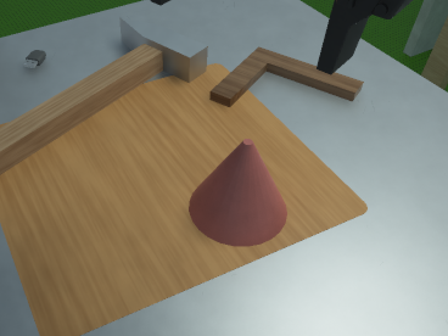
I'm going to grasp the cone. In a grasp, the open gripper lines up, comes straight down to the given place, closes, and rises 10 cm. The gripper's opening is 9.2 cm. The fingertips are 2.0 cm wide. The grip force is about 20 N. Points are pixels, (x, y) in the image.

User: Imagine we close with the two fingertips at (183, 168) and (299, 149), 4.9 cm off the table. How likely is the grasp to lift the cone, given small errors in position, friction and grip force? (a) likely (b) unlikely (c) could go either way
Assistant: c
